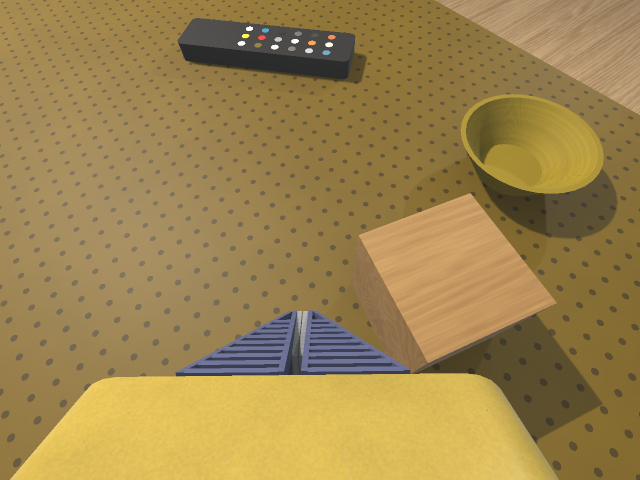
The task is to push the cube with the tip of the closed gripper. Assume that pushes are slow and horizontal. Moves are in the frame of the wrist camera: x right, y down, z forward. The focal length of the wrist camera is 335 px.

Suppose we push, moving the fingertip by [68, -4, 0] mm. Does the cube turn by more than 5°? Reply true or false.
true

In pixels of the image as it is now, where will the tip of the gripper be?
[460, 316]

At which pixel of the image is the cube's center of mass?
[432, 291]

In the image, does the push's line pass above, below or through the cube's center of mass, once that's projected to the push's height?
Below it

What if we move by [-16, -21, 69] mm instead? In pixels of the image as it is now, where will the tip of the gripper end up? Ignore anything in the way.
[282, 263]

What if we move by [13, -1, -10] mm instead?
[335, 327]

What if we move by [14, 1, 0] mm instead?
[336, 326]

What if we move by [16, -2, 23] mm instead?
[337, 309]

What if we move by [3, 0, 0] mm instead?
[309, 324]

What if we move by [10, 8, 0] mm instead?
[325, 342]

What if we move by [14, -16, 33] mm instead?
[332, 278]

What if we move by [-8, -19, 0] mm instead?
[284, 280]
